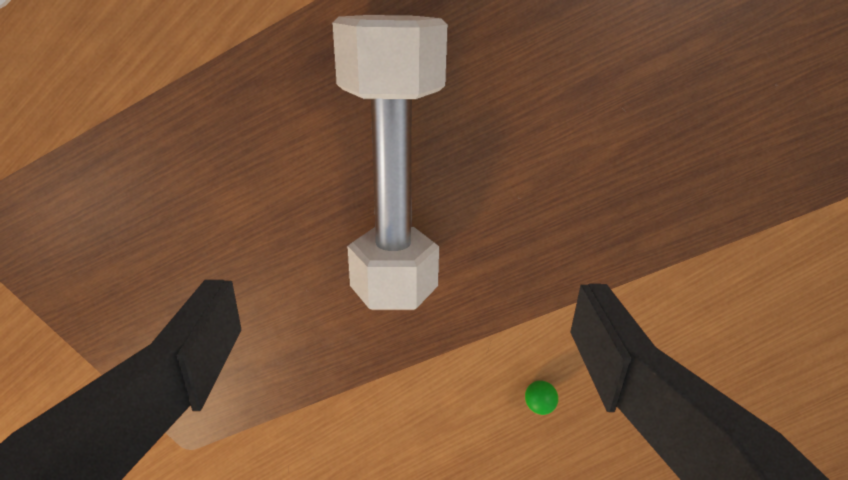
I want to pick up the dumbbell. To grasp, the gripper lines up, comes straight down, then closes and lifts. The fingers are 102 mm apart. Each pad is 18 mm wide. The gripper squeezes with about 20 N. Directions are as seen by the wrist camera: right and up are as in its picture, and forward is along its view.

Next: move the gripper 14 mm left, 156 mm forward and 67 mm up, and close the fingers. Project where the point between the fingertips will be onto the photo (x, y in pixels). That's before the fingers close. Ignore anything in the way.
(393, 166)

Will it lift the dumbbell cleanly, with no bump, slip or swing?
Yes

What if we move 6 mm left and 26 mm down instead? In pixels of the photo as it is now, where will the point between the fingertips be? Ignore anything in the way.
(388, 392)

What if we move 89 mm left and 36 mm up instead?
(114, 187)

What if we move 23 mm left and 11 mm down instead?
(331, 343)

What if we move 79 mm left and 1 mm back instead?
(145, 307)
